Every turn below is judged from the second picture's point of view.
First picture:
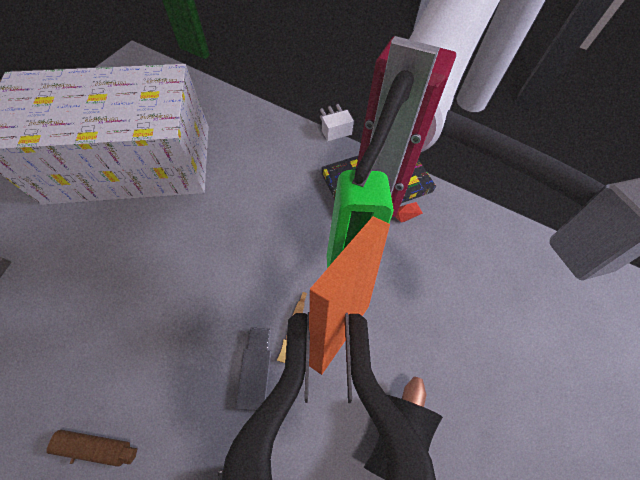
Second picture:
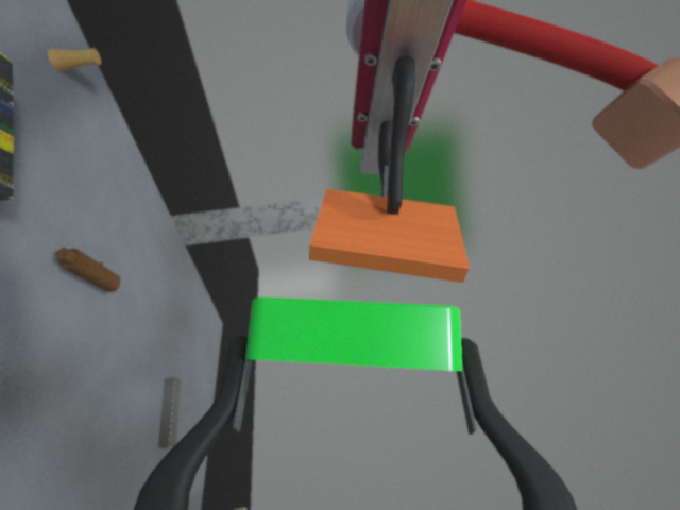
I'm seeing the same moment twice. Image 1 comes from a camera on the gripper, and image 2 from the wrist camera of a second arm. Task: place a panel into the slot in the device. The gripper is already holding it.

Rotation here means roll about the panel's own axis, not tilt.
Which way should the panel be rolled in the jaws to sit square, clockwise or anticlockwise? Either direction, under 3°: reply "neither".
neither
